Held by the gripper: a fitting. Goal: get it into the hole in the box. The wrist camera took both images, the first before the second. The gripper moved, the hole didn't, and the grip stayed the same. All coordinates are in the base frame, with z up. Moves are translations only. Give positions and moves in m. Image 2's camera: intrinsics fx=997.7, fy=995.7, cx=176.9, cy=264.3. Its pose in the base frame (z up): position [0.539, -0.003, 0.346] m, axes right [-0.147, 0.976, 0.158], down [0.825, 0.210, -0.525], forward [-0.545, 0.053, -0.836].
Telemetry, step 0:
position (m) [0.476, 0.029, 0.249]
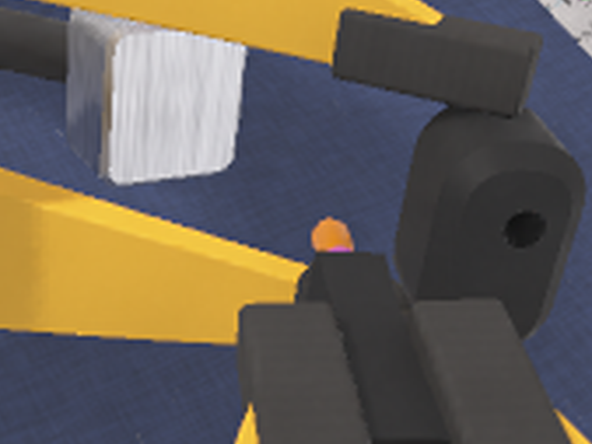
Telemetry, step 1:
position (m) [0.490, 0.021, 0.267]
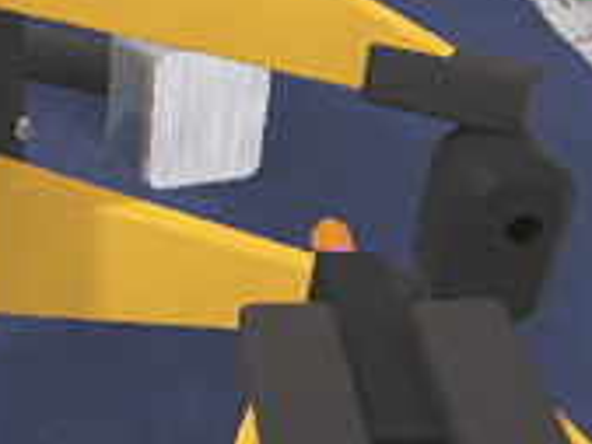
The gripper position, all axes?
[0.490, 0.021, 0.267]

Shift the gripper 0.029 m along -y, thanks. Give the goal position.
[0.490, -0.008, 0.267]
